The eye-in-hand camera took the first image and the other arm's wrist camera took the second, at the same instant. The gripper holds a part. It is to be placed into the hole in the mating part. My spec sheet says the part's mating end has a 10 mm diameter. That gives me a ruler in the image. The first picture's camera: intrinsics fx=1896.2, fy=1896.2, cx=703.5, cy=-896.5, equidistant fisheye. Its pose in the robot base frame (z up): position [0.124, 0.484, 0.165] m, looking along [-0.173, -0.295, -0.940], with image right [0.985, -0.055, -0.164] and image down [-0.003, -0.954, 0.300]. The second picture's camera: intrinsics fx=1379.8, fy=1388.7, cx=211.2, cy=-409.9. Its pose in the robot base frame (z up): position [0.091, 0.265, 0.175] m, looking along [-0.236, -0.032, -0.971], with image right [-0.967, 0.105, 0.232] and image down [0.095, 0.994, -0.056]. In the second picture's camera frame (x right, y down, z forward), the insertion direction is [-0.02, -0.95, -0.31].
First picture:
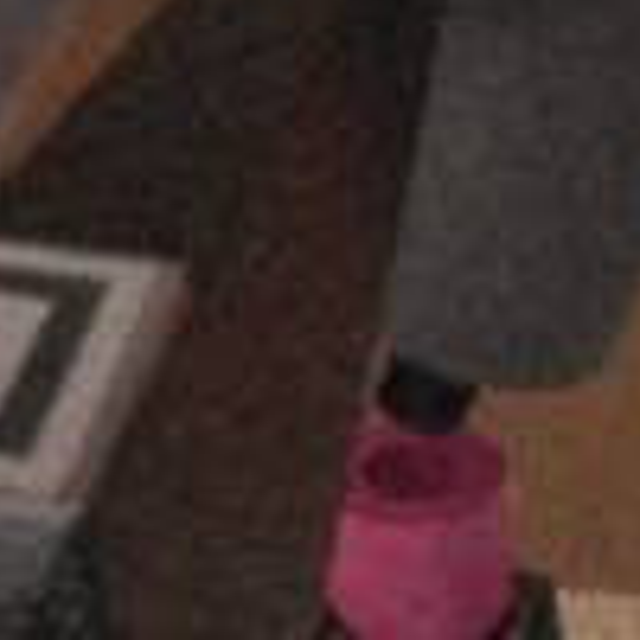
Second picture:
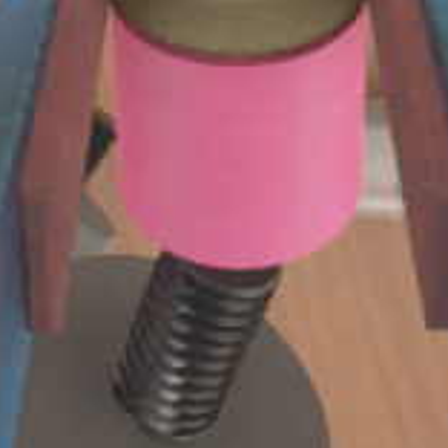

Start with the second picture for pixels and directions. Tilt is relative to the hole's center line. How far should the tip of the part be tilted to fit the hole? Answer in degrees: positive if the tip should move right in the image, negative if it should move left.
-21°
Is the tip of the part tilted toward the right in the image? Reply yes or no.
yes
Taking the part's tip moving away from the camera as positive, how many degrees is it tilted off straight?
2°
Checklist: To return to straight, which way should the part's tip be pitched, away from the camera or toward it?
The tip should be pitched 2° toward the camera.
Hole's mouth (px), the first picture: (411, 470)
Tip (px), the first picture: (418, 408)
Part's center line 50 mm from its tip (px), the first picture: (588, 20)
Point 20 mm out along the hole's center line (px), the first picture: (401, 319)
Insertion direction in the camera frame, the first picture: [-0.01, 1.00, -0.05]
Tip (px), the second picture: (228, 244)
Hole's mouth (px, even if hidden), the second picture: (240, 173)
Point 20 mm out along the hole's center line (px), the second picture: (243, 368)
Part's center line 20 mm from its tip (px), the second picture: (149, 426)
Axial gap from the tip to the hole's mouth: 7.8 mm
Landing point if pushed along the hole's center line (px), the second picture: (227, 166)
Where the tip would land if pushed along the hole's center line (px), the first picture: (422, 465)
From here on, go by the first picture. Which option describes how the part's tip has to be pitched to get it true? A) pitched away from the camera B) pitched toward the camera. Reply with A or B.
B
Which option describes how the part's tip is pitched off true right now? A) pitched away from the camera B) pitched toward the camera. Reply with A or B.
A
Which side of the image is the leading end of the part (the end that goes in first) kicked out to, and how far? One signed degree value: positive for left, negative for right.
20°
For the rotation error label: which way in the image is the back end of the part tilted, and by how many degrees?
Right, 20°
